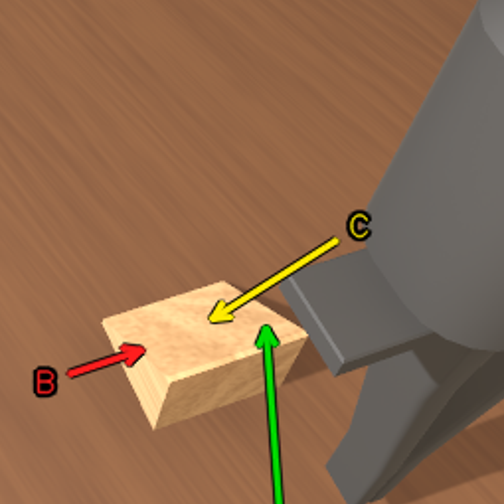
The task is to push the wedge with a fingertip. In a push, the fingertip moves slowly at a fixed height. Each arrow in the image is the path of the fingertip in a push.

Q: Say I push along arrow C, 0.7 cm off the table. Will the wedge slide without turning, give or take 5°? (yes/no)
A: no

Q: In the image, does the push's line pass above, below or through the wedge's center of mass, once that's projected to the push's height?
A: Above it

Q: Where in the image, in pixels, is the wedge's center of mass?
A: (203, 352)

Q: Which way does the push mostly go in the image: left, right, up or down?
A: left
